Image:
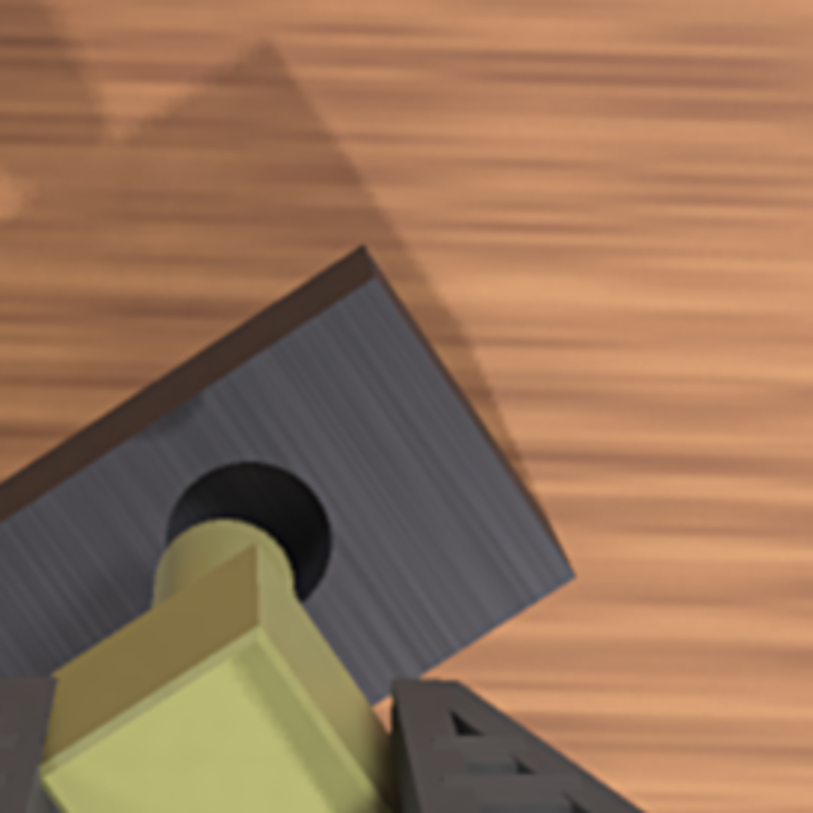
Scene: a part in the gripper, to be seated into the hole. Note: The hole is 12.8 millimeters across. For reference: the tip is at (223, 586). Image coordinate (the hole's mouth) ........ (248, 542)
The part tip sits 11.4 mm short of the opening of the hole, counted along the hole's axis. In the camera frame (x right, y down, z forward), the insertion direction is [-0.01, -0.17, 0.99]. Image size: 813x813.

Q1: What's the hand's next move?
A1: Move the part 1.9 mm right. Then slide it straight in.
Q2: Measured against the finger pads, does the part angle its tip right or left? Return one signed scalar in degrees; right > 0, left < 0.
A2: 0
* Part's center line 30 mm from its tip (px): (222, 757)
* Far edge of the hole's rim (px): (249, 622)
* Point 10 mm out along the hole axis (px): (250, 585)
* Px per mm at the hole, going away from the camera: 12.5
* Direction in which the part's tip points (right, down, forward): [-0.01, -0.17, 0.99]
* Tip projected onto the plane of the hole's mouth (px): (224, 537)
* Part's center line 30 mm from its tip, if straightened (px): (222, 757)
